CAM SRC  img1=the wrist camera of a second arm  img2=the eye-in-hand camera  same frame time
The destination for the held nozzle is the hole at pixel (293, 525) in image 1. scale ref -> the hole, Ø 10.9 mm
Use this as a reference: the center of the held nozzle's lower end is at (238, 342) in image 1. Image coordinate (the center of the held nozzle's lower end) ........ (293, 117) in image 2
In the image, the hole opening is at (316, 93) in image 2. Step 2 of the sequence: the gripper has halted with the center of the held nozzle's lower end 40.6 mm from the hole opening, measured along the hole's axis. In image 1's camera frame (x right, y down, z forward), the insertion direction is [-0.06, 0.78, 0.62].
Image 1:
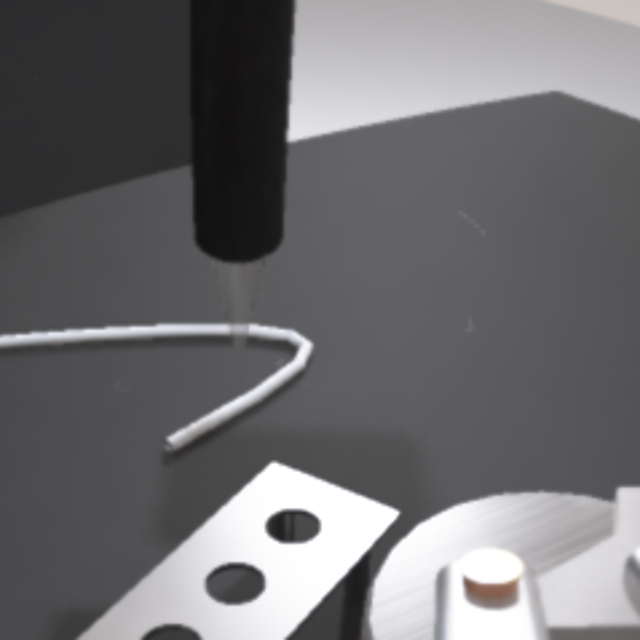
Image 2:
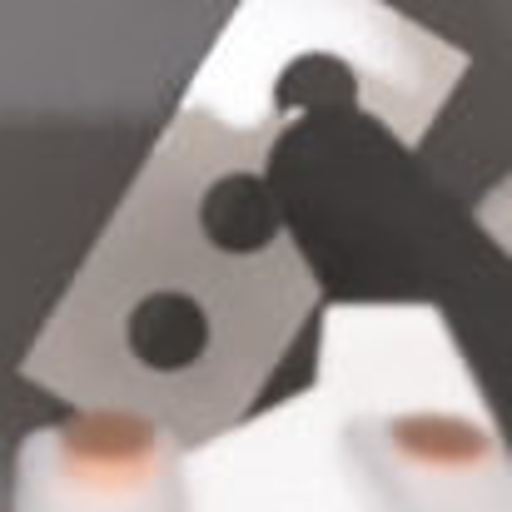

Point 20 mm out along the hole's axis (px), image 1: (292, 437)

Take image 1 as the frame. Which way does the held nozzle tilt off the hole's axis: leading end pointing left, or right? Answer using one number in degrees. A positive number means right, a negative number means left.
-2
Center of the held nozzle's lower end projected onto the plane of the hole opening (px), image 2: (252, 121)
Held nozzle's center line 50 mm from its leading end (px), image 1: (241, 58)
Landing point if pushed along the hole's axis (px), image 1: (247, 537)

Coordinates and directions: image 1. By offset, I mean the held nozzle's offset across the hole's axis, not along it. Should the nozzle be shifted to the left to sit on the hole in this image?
No
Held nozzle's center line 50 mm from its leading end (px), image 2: (405, 268)
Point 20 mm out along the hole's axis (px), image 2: (341, 88)

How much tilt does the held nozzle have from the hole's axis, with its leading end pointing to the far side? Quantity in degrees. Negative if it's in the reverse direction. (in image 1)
14

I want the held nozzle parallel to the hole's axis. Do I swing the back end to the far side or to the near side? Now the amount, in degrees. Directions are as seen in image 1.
Far side, 14°

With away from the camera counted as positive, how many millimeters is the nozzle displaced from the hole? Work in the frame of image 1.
-3 mm

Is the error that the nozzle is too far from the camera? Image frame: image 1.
No

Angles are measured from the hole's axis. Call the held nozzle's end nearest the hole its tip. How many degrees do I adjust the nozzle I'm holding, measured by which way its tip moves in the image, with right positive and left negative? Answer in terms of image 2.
3°

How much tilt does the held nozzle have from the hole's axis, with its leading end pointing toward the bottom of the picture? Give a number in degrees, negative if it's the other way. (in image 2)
-14
